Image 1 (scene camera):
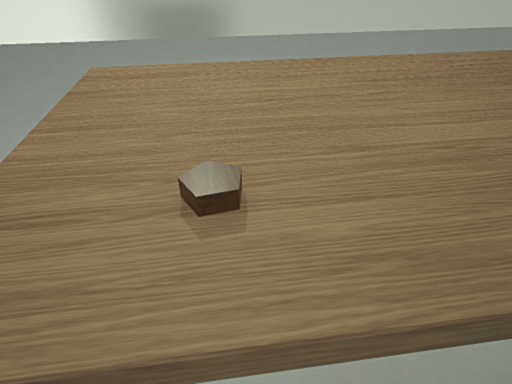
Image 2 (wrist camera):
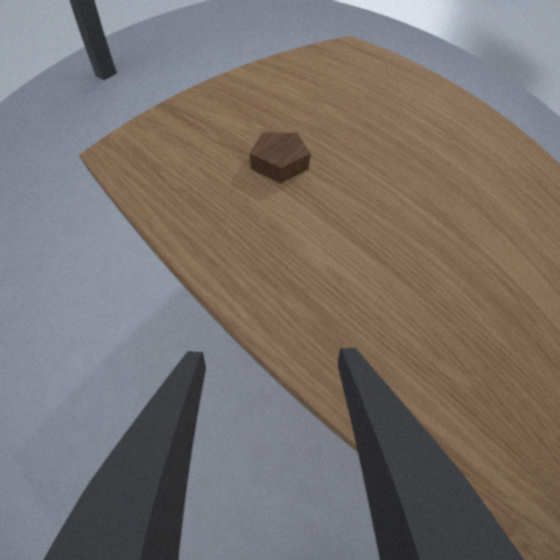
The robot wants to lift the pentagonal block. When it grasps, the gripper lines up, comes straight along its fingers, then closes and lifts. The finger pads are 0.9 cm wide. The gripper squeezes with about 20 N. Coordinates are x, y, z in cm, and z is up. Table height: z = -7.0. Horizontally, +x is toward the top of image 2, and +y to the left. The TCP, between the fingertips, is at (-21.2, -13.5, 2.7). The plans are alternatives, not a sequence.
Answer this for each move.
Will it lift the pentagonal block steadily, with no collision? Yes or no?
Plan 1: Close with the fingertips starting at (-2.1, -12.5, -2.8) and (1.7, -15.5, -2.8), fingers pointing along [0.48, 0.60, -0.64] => No
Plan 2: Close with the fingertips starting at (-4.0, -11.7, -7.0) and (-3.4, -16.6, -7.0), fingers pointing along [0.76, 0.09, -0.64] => No
